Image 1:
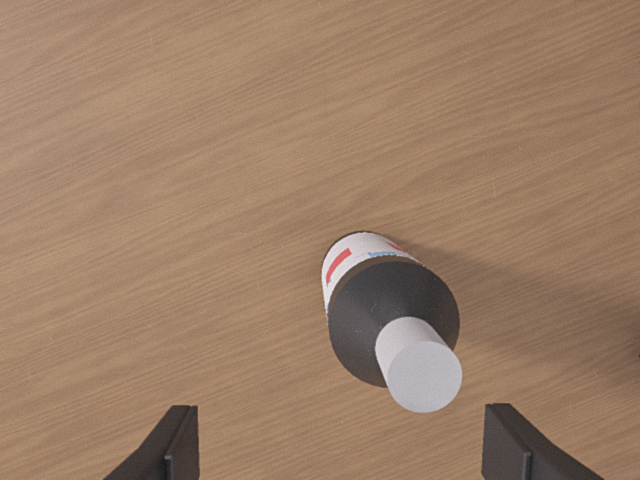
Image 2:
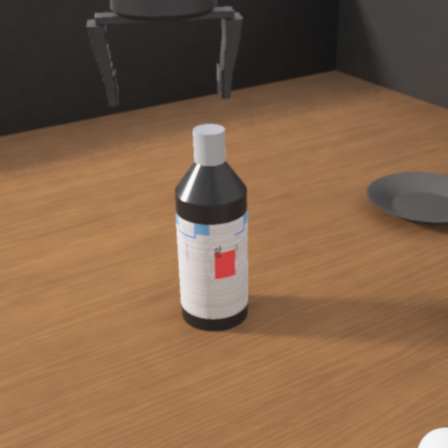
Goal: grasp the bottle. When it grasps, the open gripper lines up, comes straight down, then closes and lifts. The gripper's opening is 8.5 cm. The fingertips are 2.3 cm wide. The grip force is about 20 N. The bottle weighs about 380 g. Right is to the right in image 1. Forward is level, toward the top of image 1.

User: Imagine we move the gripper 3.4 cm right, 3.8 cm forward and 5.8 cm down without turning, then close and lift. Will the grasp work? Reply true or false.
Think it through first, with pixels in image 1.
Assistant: Open fingertips: (311, 274) and (512, 274)
Their height above the table: 16.8 cm
Way in: clear.
Between the pads: nothing. They close 0.8 cm to the side of it.
Answer: false

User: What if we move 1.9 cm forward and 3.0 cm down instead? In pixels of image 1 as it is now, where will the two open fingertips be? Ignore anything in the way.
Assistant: (218, 342) and (452, 342)

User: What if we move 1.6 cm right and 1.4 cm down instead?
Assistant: (259, 414) and (513, 413)

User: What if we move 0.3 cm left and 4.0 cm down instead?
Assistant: (218, 380) and (436, 379)

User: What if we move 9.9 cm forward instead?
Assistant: (185, 96) and (500, 99)

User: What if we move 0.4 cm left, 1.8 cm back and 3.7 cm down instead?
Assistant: (214, 427) and (432, 425)
